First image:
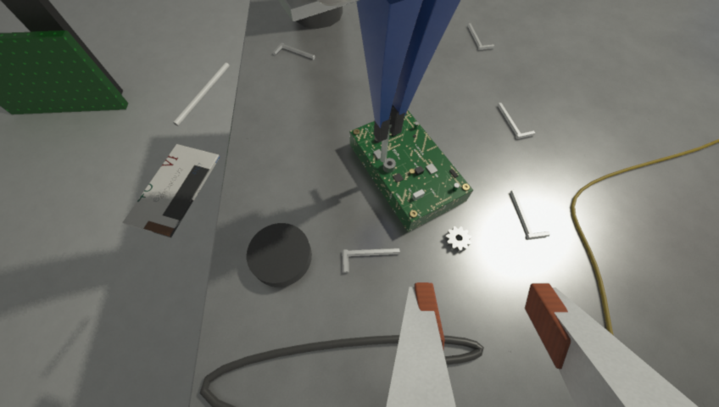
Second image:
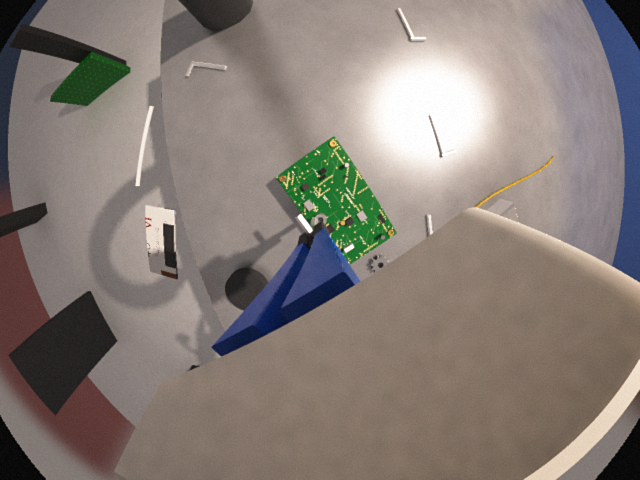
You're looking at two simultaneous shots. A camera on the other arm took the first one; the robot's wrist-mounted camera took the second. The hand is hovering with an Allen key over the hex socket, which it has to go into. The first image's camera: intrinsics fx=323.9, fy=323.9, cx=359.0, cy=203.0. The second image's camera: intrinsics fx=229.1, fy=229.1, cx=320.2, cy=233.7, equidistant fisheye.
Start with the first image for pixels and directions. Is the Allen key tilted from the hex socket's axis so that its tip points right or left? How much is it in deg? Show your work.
Tip at (383, 160)
20 mm back along its center line: (384, 146)
If it were straight, that would be at (384, 146)
The difference has a component of 0.2 px left
At about 1.15 px/mm, that's 0.2 / 1.15 = 0.2 mm
Its rear end leans asin(0.2 / 20) = 1° that way, so its tip points right
Final answer: 1° right
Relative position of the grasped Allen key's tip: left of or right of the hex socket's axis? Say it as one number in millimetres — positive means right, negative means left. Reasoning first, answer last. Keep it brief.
Tip at (383, 160), hex socket at (389, 163)
Gap along the axis ≈ 2.2 mm
Pushed straight in, it lands at (383, 161)
Its miss has a component of 6.8 px left
Scale that way ≈ 1.07 px/mm
Offset = 6.8 / 1.07 = 6.4 mm
Final answer: -6.4
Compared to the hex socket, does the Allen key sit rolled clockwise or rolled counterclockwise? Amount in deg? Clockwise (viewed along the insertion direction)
Hard to tell from this view: probably between 5° clockwise and 37° counterclockwise. A closer look or another angle would help.
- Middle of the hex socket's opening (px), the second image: (320, 220)
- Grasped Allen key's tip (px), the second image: (313, 219)
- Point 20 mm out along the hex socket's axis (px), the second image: (320, 225)
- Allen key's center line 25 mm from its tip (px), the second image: (313, 226)
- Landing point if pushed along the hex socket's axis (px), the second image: (313, 219)
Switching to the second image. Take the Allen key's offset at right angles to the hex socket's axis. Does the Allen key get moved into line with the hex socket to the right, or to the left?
right
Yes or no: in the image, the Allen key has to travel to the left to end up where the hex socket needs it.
No
